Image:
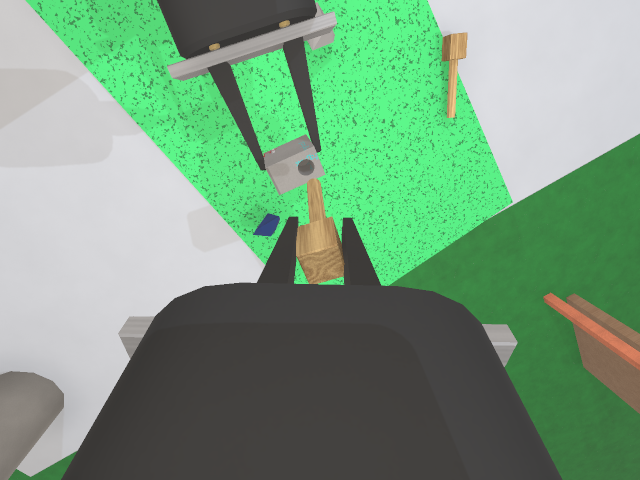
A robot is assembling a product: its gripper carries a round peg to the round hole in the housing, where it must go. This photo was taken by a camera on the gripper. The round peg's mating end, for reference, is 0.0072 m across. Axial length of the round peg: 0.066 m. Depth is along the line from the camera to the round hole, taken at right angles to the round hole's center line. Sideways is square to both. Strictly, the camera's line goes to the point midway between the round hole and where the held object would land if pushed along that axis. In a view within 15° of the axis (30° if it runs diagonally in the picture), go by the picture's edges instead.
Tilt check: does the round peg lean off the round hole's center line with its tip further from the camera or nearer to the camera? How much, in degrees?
nearer, 1°
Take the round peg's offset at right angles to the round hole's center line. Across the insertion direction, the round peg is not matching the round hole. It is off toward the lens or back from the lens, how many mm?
Back from the lens, 1.5 mm.
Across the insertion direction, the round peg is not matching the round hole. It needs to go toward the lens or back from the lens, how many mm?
Toward the lens, 1.5 mm.
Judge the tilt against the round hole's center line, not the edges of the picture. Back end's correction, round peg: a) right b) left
a
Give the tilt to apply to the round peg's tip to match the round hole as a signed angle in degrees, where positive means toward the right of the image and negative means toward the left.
-8°
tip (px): (313, 184)
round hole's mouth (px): (306, 167)
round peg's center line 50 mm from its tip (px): (320, 240)
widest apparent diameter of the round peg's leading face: 14 px
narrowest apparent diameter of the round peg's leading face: 13 px
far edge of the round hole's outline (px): (309, 174)
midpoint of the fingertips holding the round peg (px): (320, 227)
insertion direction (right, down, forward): [-0.19, -0.50, 0.85]
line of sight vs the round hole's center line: 20°
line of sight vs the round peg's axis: 25°
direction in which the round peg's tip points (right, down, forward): [-0.06, -0.56, 0.82]
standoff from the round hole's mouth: 23.8 mm
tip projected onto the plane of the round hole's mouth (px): (306, 170)
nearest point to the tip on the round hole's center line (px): (313, 182)
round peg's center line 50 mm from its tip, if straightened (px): (336, 231)
